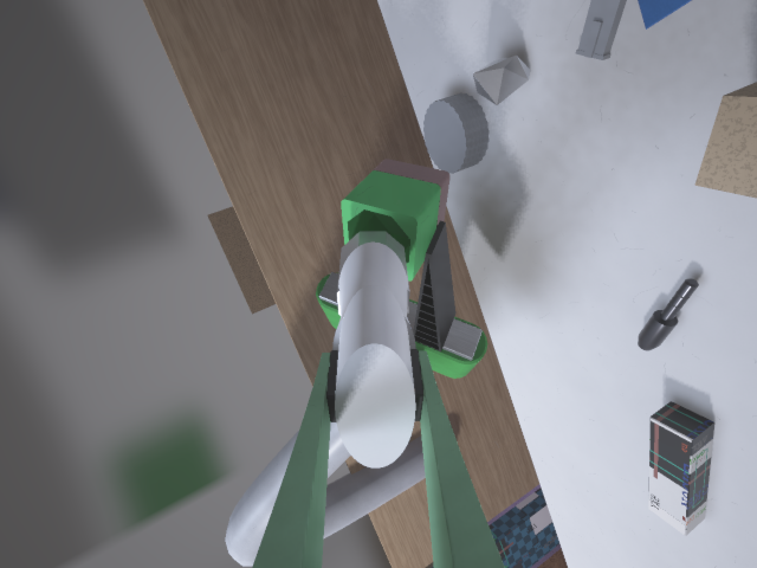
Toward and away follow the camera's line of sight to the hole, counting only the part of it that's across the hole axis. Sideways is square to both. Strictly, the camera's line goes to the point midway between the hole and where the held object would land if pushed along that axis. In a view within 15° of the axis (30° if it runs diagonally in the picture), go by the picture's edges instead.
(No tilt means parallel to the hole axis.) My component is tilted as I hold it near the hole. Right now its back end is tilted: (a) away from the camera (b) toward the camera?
b
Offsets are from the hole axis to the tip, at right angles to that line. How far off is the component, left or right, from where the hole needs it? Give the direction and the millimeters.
1.8 mm right
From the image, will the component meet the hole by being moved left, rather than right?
Yes
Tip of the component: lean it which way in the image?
Right
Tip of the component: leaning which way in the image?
Left
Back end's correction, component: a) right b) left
b
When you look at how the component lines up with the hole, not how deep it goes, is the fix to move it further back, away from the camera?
No
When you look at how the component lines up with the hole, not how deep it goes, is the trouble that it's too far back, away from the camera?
Yes
